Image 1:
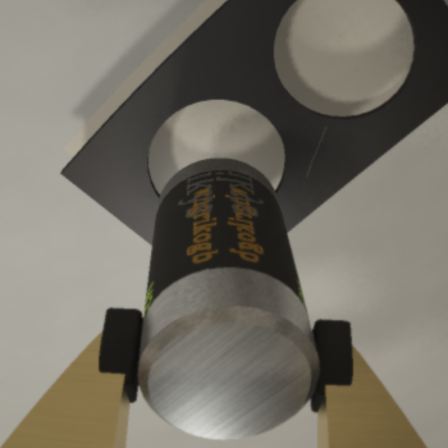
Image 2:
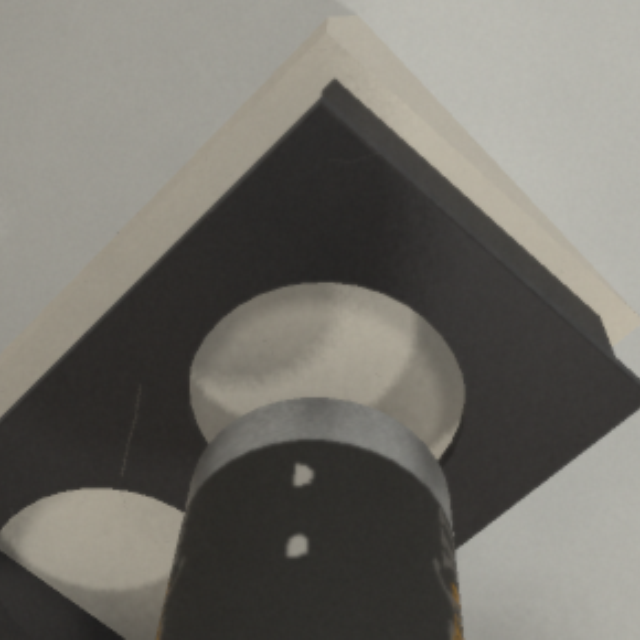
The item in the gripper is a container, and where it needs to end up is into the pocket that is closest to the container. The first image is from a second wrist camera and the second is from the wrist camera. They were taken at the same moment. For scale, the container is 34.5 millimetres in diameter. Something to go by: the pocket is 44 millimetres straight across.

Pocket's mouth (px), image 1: (216, 165)
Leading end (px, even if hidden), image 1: (218, 211)
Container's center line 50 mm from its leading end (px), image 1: (225, 320)
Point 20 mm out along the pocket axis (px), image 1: (218, 193)
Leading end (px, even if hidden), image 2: (319, 495)
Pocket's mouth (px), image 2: (325, 405)
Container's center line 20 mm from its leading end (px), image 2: (312, 611)
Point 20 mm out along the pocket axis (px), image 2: (320, 491)
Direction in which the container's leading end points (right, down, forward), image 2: [0.06, -0.37, 0.93]
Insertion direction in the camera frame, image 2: [0.05, -0.37, 0.93]
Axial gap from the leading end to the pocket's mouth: 24.8 mm
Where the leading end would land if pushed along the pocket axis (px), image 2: (326, 387)
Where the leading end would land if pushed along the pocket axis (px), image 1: (216, 175)
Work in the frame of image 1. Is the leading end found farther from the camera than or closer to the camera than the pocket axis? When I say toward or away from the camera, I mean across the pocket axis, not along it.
Farther
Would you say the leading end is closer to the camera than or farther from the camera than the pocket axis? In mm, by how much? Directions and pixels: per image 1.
Farther, 3.3 mm
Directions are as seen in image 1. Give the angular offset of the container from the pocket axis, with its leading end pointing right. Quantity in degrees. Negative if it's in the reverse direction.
0
